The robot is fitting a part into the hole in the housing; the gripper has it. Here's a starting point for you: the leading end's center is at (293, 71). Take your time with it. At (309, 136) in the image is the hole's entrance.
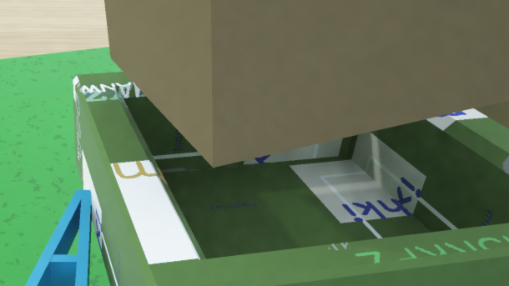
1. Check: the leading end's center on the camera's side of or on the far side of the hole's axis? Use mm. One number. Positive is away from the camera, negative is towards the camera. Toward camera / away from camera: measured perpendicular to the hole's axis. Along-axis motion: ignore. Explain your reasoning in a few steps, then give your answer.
Leading end at (293, 71), hole at (309, 136)
Gap along the axis ≈ 10.0 mm
Pushed straight in, it lands at (283, 123)
Its miss has a component of 9.8 px away from the camera
Scale that way ≈ 2.31 px/mm
Offset = 9.8 / 2.31 = 4.2 mm
Answer: 4.2
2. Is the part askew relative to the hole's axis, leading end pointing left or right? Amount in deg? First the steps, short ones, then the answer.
Leading end at (293, 71)
10 mm back along its center line: (297, 13)
If it were straight, that would be at (304, 13)
The difference has a component of 6.8 px left
At about 6.21 px/mm, that's 6.8 / 6.21 = 1.1 mm
Its tail end leans asin(1.1 / 10) = 6° that way, so its leading end points right
Answer: right, 6°
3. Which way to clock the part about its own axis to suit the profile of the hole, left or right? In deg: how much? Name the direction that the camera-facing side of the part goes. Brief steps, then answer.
Across its leading end, its midline runs from (150, 100) to (425, 44)
Matched to the hole, that would run from (147, 96) to (432, 47)
So it's rolled about 4° right
Answer: left, 4°
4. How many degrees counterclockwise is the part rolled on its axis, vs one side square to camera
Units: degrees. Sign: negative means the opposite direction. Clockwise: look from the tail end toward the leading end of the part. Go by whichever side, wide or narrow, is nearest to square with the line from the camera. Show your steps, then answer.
Across its leading end, its midline runs from (150, 100) to (425, 44)
Square to the camera, that would run from (146, 73) to (463, 69)
So it's rolled about 31° counterclockwise
Answer: 31
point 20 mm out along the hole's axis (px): (334, 22)
